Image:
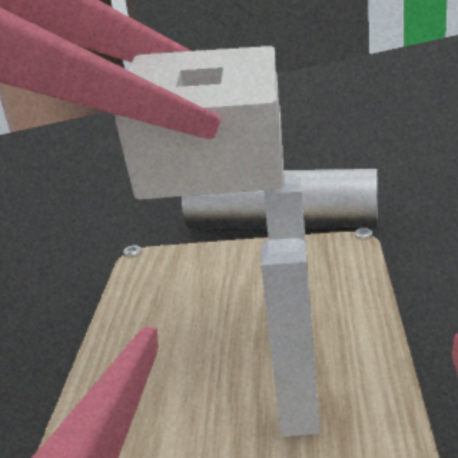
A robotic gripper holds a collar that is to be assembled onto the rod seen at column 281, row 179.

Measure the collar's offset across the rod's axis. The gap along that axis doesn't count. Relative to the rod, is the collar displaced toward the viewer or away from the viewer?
Toward the viewer

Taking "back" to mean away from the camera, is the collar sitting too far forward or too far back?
too far forward

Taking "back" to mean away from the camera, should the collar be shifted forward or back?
back

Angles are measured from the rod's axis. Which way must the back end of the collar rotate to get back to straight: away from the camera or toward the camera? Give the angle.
Away from the camera, 7°

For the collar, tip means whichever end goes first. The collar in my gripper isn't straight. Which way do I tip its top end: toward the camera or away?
Away from the camera.

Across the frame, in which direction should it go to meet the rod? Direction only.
right
